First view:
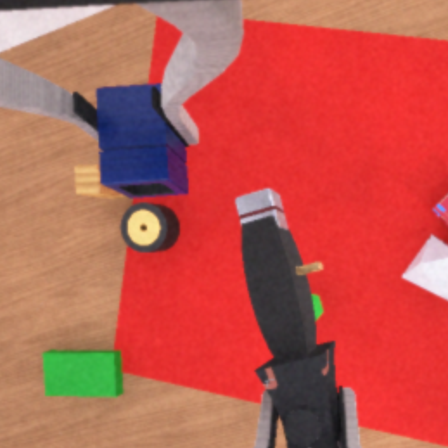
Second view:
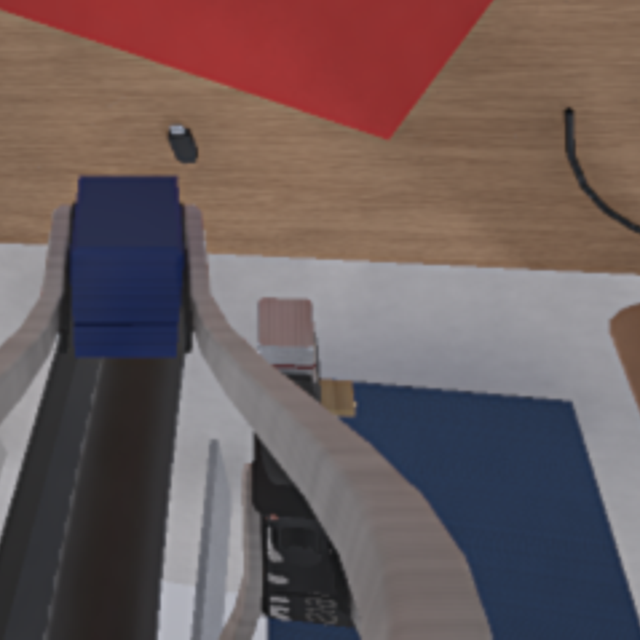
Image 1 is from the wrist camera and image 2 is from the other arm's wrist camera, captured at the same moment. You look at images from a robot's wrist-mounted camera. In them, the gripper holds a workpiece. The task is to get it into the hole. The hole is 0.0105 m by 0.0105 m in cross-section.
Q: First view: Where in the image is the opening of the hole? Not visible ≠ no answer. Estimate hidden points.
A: (148, 190)
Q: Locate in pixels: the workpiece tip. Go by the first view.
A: (257, 196)
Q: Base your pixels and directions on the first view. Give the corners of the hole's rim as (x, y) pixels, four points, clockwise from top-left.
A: (117, 186), (161, 183), (176, 193), (135, 196)
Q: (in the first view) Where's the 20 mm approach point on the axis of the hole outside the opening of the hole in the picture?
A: (152, 268)
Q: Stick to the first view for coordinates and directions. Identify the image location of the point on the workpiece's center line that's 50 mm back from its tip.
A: (306, 388)
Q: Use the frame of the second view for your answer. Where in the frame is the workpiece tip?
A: (285, 321)
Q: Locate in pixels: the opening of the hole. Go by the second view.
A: (126, 313)
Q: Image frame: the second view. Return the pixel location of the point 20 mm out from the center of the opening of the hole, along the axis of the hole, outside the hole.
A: (125, 386)
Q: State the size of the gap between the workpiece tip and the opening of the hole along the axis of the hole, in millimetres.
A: 3 mm
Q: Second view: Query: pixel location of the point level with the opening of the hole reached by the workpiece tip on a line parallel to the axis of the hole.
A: (287, 308)
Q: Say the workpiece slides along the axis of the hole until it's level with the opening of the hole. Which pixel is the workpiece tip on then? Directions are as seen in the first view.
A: (256, 182)
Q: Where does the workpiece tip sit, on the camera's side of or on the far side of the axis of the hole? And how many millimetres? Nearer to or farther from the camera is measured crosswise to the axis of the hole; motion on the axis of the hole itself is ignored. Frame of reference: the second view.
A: far side, 6 mm
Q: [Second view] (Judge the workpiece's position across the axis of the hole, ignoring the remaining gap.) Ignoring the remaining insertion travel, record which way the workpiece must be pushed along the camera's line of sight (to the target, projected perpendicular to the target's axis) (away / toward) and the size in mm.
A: Toward, 6 mm
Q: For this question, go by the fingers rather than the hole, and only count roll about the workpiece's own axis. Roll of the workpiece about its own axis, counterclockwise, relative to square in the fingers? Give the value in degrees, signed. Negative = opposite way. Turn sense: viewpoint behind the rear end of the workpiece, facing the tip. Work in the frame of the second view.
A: +11
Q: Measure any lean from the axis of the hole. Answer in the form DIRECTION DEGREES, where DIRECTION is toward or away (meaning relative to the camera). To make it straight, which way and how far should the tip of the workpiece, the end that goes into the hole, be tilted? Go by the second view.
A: away 2
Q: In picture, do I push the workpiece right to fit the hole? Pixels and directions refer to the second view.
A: No
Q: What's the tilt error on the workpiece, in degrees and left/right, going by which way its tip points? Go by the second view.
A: 10° left
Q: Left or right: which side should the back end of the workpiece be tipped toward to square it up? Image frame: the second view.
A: Left
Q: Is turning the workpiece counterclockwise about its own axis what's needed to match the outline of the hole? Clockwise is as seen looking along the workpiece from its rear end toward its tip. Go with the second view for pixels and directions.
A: no
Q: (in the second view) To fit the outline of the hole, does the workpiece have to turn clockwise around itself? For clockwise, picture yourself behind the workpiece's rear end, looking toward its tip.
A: yes
